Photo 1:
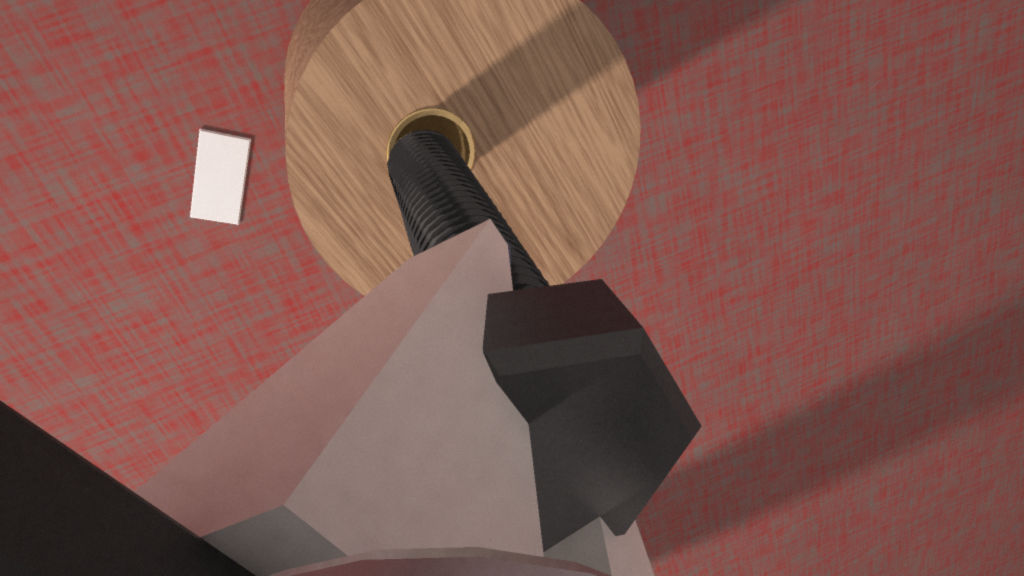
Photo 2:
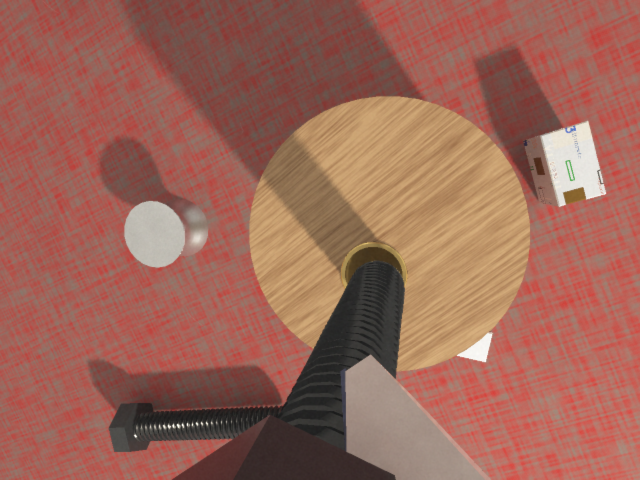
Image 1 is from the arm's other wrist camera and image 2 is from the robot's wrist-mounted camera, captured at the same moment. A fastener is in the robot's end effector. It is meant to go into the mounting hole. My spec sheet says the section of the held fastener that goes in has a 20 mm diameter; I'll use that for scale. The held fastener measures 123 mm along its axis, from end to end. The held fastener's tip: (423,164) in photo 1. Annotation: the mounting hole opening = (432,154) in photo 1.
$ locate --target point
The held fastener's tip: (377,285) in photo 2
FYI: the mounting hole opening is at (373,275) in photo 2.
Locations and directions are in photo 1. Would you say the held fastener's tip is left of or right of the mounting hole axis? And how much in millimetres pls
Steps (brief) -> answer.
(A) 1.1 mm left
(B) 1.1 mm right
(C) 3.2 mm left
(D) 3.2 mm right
Tip at (423,164), mounting hole at (432,154)
Gap along the axis ≈ 3.6 mm
Pushed straight in, it lands at (420,160)
Its miss has a component of 11.6 px left
Scale that way ≈ 3.57 px/mm
Offset = 11.6 / 3.57 = 3.2 mm
Answer: C

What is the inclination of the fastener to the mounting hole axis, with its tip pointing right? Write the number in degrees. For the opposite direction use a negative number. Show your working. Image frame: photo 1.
Tip at (423,164)
50 mm back along its center line: (455,231)
If it were straight, that would be at (465,234)
The difference has a component of 9.4 px left
At about 4.69 px/mm, that's 9.4 / 4.69 = 2.0 mm
Its tail end leans asin(2.0 / 50) = 2° that way, so its tip points right
Answer: +2

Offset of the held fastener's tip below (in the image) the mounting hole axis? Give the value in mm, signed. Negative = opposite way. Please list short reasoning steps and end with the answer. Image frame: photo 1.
Tip at (423,164), mounting hole at (432,154)
Gap along the axis ≈ 3.6 mm
Pushed straight in, it lands at (420,160)
Its miss has a component of 5.5 px down in the image
Scale that way ≈ 3.52 px/mm
Offset = 5.5 / 3.52 = 1.6 mm
Answer: +1.6

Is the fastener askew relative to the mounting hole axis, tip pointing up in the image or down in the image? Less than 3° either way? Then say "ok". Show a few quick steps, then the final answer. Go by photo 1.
Tip at (423,164)
50 mm back along its center line: (455,231)
If it were straight, that would be at (465,234)
The difference has a component of 3.3 px up in the image
At about 4.4 px/mm, that's 3.3 / 4.4 = 0.7 mm
Its tail end leans asin(0.7 / 50) = 1° that way, so its tip points down in the image
Answer: ok
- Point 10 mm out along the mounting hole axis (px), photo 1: (439,164)
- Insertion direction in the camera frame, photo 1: [-0.28, -0.45, 0.85]
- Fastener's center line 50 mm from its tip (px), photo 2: (360,343)
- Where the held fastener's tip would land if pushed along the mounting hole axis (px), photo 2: (378,283)

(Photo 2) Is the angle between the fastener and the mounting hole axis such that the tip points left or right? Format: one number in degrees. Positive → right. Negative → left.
+1

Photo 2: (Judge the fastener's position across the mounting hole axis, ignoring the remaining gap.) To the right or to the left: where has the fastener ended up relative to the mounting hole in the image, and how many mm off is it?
To the right, 2.0 mm

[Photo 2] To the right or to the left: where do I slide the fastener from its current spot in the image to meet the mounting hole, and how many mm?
To the left, 2.0 mm
